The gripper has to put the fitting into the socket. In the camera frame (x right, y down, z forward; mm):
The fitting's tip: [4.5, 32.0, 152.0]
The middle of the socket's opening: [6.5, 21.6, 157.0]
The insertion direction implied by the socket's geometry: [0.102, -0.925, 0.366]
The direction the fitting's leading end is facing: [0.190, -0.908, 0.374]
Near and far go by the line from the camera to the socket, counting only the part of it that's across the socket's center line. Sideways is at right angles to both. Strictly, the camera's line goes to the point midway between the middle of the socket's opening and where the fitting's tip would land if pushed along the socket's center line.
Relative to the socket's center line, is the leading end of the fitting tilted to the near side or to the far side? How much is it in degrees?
Far side, 1°

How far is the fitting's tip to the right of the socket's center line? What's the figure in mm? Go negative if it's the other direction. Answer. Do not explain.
-0.8

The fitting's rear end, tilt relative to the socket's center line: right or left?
Left

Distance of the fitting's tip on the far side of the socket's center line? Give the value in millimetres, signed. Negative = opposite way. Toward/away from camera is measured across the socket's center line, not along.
-0.9
